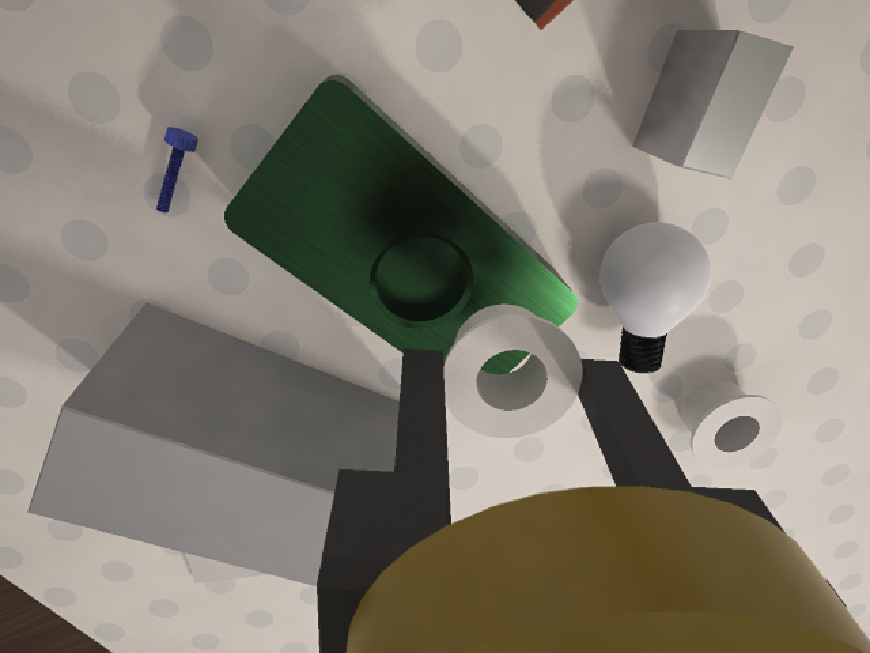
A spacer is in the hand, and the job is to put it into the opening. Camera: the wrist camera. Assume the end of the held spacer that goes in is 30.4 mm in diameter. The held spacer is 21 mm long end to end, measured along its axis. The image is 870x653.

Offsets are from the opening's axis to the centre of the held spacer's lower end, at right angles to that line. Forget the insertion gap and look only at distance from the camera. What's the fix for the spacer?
Move it toward the camera.

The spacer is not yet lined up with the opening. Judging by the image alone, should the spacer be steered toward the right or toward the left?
Toward the left

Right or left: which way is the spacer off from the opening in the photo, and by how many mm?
Right, 18.4 mm

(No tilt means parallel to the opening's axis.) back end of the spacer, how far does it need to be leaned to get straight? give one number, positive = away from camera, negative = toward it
+3°

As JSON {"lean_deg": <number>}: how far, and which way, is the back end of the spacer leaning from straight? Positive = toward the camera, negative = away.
{"lean_deg": 3}

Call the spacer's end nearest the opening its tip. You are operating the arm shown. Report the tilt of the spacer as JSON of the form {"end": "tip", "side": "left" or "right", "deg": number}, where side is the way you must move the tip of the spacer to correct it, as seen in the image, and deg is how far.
{"end": "tip", "side": "left", "deg": 3}
